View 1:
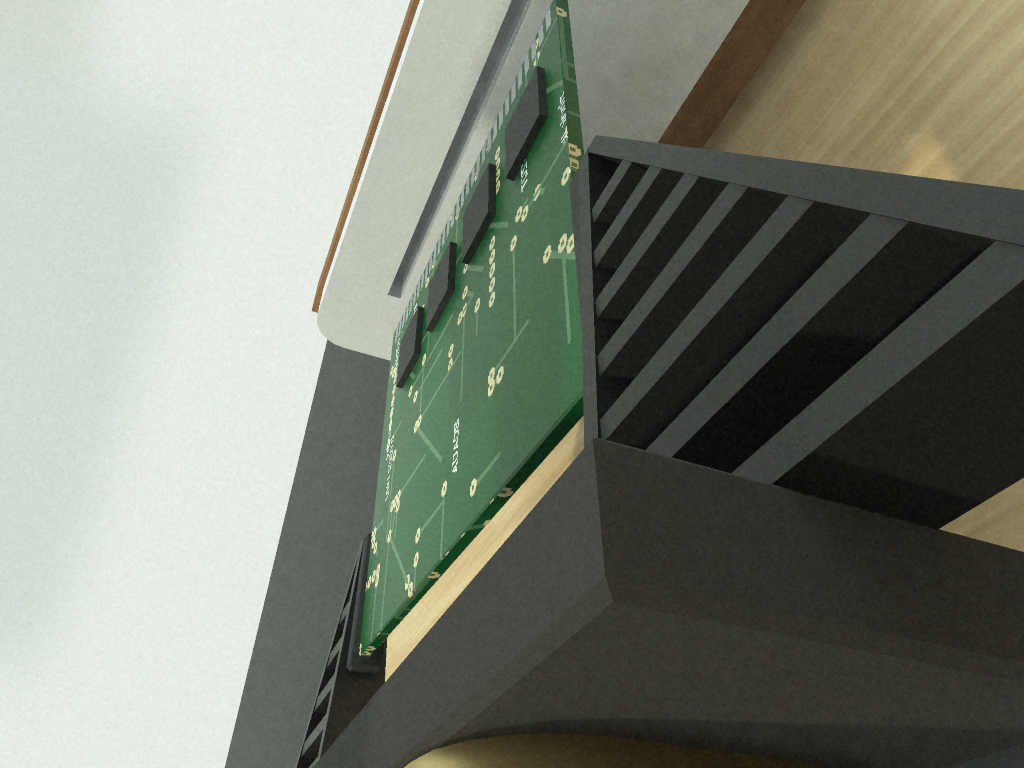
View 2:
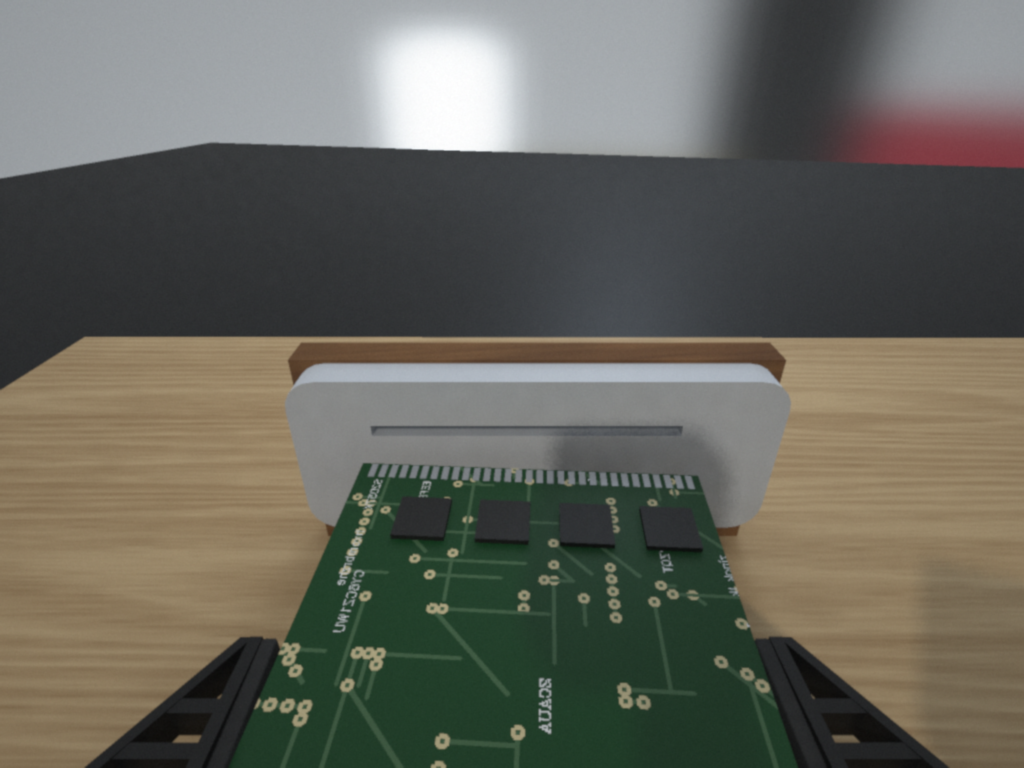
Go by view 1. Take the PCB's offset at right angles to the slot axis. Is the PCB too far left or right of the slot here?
right
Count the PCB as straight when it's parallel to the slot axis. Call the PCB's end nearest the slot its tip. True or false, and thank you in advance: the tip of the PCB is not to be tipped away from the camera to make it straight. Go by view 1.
False
